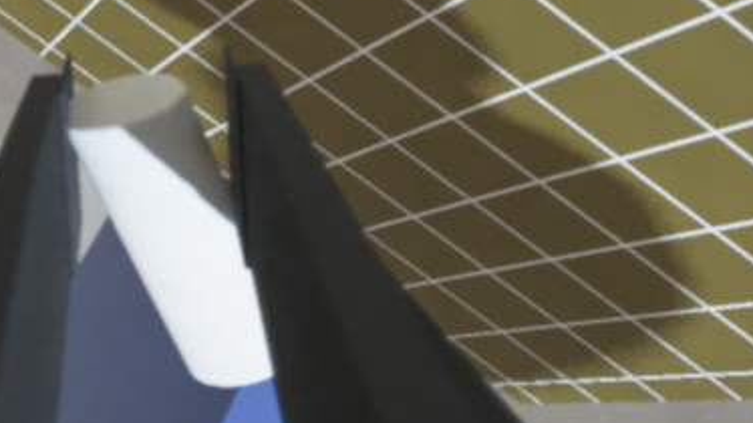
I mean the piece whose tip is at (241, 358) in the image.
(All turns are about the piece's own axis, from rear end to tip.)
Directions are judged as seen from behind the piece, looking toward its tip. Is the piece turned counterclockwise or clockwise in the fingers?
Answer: clockwise

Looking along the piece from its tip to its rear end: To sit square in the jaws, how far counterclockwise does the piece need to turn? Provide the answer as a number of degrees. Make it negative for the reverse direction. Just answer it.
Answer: -4

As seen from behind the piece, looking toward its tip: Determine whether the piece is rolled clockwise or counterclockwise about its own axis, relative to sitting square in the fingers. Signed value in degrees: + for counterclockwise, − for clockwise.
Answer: -4
